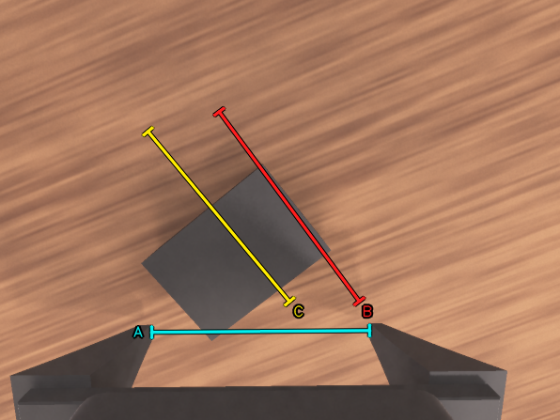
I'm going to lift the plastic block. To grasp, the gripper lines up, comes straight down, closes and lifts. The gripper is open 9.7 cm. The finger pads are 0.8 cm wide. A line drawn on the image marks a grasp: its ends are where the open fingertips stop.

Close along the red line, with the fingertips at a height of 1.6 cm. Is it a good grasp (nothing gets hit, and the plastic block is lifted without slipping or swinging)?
Yes
